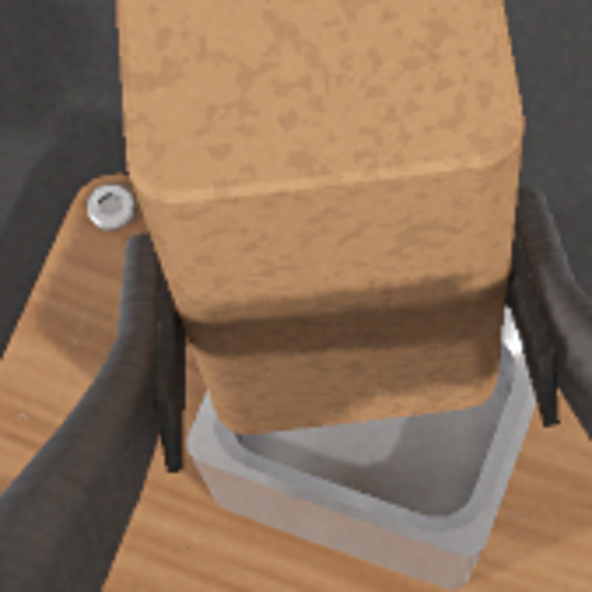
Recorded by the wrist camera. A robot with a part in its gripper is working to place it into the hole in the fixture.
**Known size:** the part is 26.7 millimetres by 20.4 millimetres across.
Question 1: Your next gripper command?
Swing the part's back end 5° down in the image, pivoting on its bottom. Turn it 27° clockwise, as seen from its back end. Move the part 2.7 mm right. Then push it straight in.
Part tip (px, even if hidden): (347, 322)
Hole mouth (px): (374, 391)
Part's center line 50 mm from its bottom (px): (320, 101)
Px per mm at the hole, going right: 8.9
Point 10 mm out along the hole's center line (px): (374, 373)
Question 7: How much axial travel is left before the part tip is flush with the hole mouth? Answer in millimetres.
Can't tell exactly when looking along the axis: about 25 to 49 mm. A look from the side would settle it.
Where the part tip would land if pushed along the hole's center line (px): (350, 397)
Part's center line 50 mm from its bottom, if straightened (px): (340, 158)
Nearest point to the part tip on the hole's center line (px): (375, 315)
